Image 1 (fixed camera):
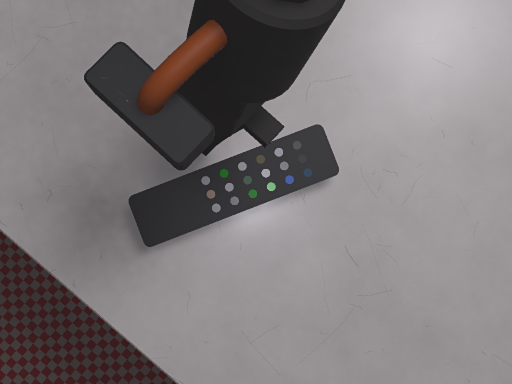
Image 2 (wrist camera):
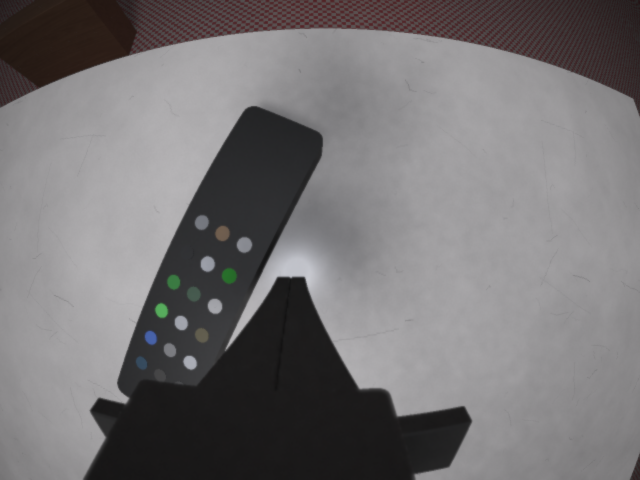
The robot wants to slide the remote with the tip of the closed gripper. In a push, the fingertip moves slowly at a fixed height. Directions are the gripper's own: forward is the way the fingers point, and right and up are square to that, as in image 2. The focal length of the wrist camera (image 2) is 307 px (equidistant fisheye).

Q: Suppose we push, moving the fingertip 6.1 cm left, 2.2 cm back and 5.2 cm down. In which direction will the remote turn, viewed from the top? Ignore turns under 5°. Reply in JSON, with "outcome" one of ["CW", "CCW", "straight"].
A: {"outcome": "CW"}

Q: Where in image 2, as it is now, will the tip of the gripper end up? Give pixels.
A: (181, 386)
